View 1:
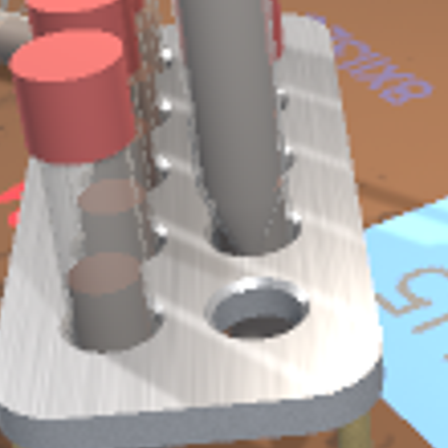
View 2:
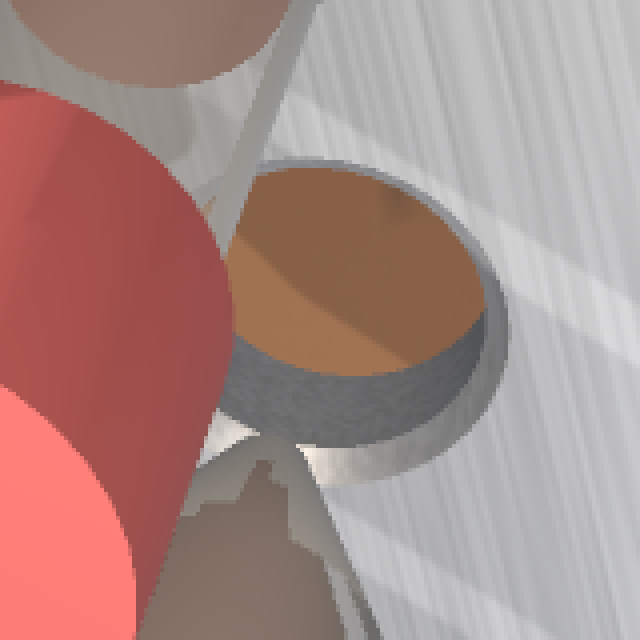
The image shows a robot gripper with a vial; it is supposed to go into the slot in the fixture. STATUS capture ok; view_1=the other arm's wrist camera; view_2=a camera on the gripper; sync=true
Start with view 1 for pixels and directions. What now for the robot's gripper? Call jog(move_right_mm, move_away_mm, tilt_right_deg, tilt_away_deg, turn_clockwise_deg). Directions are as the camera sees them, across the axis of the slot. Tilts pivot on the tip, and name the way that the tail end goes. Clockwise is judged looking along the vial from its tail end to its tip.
jog(0.2, -0.3, 0, 0, 0)
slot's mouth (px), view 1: (257,307)
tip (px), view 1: (249,249)
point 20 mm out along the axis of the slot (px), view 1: (244,199)
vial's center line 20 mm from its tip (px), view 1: (236,137)
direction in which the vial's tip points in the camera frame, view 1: [0.12, 0.87, 0.49]
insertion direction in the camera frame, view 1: [0.12, 0.87, 0.49]
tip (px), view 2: (266,468)
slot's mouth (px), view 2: (318,325)
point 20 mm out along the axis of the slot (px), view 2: (227,621)
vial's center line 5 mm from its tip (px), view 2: (243,545)
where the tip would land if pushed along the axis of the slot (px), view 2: (312,320)
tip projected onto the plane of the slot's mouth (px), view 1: (255,306)
